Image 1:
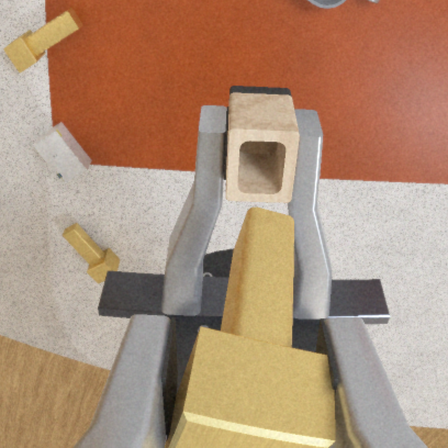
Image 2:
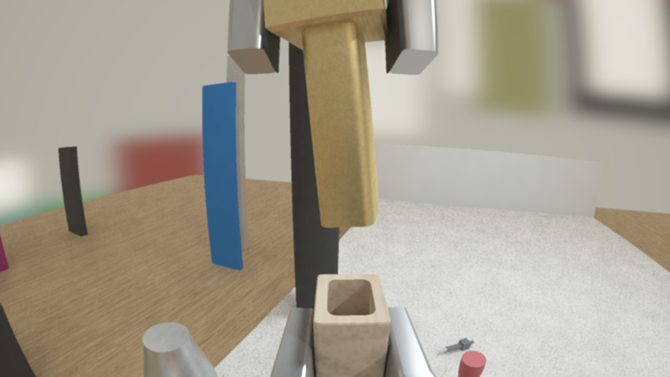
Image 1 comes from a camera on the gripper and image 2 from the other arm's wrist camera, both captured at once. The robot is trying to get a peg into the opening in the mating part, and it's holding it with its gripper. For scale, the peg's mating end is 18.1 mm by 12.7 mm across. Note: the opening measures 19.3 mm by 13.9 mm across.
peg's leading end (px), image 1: [263, 237]
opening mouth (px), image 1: [261, 168]
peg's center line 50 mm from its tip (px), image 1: [247, 395]
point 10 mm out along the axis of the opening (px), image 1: [262, 187]
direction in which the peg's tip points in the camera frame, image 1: [0.11, -0.46, 0.88]
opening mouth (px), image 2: [350, 295]
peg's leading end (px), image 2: [352, 214]
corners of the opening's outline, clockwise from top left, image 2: [327, 279], [370, 279], [377, 314], [326, 315]
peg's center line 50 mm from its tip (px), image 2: [333, 17]
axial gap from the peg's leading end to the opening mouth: 27.4 mm
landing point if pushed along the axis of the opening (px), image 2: [350, 302]
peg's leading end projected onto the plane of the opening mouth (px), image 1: [259, 177]
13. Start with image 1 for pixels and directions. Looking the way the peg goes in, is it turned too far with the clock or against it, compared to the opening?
With it
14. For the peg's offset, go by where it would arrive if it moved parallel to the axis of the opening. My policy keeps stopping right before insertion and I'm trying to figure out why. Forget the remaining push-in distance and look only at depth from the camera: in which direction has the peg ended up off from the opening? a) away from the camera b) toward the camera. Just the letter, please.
a
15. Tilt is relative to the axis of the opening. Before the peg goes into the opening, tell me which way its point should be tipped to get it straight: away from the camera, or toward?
Toward
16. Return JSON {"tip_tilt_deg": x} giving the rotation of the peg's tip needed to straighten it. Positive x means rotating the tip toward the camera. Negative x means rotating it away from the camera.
{"tip_tilt_deg": 3.1}
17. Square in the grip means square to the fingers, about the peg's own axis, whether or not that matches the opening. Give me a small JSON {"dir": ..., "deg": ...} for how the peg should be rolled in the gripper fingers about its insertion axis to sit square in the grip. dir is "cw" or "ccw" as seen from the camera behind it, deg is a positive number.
{"dir": "ccw", "deg": 13.2}
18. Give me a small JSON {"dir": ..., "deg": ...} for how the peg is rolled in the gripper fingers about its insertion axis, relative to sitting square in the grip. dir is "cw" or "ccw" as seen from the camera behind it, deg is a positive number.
{"dir": "cw", "deg": 13.2}
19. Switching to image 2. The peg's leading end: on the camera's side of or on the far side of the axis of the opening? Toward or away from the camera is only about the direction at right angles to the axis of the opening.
camera's side
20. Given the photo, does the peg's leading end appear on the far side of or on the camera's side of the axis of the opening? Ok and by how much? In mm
camera's side, 3.5 mm
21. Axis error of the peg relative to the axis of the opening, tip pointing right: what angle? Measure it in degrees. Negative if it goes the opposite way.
5.6
